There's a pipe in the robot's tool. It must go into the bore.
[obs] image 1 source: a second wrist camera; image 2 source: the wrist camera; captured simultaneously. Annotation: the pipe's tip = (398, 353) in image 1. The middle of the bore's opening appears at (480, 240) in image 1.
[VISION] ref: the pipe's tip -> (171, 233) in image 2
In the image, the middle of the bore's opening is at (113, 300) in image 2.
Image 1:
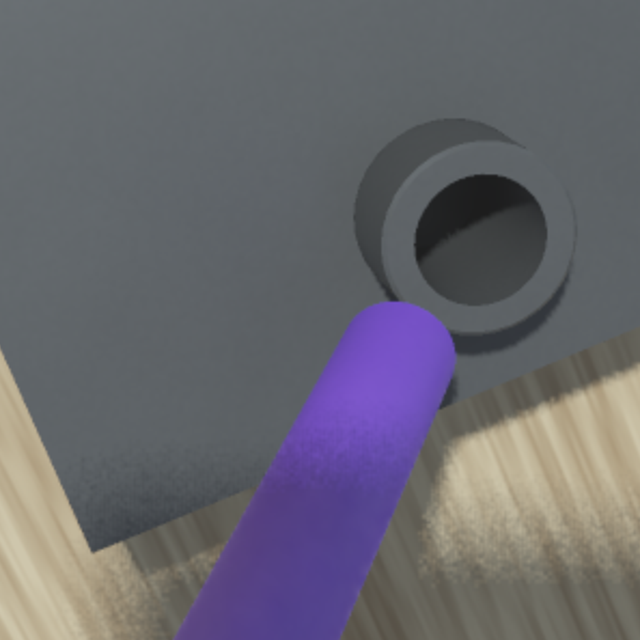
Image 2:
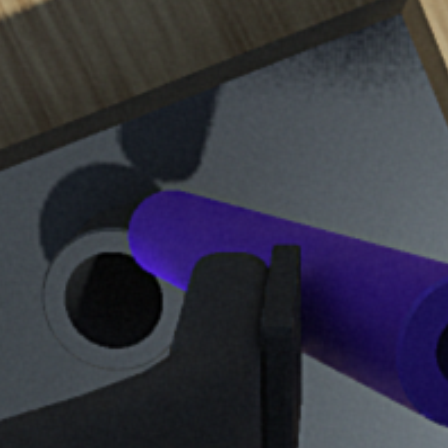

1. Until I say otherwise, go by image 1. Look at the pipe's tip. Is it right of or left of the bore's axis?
left
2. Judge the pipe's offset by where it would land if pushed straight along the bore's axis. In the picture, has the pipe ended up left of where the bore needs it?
Yes
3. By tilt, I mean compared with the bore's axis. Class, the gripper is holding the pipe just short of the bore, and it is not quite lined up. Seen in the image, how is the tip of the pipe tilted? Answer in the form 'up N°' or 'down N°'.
up 10°
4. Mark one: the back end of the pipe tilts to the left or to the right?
left
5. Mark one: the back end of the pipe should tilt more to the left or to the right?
right
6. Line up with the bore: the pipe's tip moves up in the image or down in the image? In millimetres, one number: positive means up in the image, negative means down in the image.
+9.3
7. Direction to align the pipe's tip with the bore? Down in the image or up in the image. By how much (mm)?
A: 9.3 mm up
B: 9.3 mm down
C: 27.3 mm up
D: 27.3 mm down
A
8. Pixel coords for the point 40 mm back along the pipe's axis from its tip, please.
(280, 594)
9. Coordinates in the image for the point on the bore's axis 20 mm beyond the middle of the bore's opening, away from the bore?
(552, 300)
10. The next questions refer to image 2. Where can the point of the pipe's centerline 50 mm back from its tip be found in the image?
(305, 286)
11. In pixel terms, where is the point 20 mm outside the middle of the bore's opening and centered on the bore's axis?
(67, 359)
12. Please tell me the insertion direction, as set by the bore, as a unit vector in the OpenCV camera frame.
[0.08, -0.11, 0.99]
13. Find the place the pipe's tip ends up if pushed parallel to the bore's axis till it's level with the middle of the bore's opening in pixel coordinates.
(176, 226)
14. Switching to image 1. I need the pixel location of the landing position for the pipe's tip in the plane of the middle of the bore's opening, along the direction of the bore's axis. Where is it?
(389, 343)
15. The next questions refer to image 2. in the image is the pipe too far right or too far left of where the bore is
too far right
